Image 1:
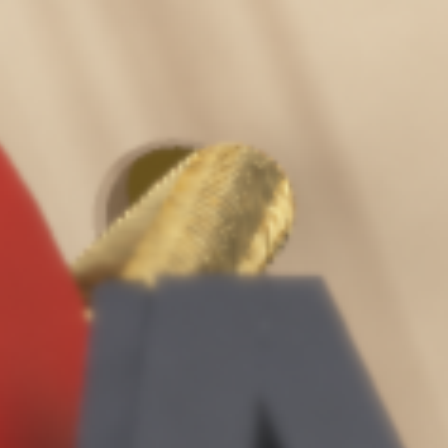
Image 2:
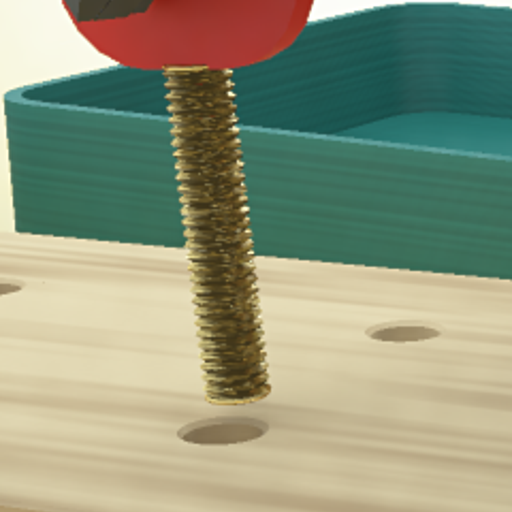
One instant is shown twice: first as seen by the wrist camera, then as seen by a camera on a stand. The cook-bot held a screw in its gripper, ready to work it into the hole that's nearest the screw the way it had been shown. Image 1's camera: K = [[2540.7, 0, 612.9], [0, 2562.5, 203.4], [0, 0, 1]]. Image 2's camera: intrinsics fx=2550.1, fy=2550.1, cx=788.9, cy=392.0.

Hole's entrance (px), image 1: (178, 222)
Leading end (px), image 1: (233, 205)
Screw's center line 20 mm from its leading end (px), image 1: (129, 316)
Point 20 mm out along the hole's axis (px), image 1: (81, 362)
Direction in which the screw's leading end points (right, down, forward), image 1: [0.05, -0.21, 0.98]
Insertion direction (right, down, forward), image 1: [0.02, -0.26, 0.96]
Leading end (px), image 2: (238, 396)
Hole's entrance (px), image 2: (223, 430)
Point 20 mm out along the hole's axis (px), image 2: (208, 207)
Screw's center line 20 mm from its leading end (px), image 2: (210, 174)
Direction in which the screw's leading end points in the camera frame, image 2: [0.06, 0.96, 0.28]
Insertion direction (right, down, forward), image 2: [0.00, 0.95, 0.30]
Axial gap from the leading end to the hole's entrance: 2 mm
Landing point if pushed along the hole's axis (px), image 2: (239, 419)
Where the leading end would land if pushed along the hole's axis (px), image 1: (240, 192)

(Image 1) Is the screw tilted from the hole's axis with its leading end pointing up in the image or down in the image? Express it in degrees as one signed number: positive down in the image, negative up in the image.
3

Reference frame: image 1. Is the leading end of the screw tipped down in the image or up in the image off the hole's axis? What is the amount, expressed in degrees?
3° down

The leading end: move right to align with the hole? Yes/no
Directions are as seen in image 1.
No

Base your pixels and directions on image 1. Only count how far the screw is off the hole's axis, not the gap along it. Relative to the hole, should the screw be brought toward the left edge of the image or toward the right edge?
It should be brought toward the left edge.

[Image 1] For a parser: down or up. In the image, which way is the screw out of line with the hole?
up

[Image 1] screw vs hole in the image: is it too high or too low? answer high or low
high

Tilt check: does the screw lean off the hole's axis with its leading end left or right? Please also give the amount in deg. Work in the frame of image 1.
1° right
